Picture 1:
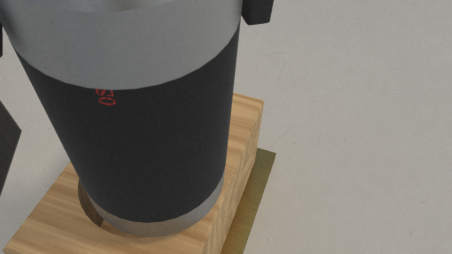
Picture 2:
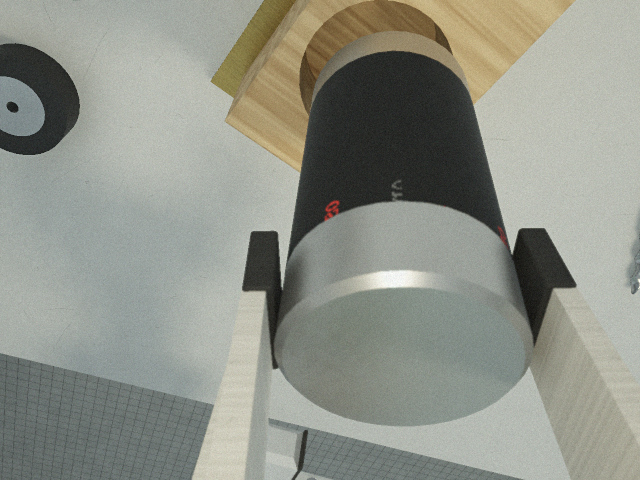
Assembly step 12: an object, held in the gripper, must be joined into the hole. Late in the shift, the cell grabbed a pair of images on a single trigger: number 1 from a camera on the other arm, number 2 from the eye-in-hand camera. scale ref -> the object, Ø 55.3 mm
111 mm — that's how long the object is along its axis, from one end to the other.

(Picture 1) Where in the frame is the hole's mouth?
[145, 178]
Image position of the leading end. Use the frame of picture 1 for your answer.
[157, 173]
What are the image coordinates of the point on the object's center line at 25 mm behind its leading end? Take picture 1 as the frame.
[151, 141]
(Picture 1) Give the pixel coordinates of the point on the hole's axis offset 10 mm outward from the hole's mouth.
[143, 164]
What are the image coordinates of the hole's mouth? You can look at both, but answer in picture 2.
[376, 82]
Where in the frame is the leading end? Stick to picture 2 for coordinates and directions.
[389, 104]
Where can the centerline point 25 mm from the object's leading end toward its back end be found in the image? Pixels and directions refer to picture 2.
[391, 143]
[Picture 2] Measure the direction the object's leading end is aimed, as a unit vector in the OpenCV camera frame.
[0.07, -0.68, 0.73]
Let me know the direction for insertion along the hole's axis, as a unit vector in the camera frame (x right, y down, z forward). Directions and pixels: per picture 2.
[0.02, -0.57, 0.82]
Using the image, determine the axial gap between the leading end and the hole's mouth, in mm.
8
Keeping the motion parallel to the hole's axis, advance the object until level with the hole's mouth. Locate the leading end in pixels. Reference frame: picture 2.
[387, 96]
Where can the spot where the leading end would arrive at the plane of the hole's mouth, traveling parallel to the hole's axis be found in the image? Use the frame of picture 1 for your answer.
[158, 185]
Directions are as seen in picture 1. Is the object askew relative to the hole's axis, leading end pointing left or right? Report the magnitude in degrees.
2 deg right
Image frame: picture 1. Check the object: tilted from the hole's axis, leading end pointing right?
yes
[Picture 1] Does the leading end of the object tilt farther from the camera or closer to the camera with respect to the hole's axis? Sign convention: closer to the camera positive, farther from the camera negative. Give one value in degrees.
-9
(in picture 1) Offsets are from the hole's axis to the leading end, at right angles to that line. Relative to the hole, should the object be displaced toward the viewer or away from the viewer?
Away from the viewer
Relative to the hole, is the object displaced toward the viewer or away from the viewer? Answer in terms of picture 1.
Toward the viewer
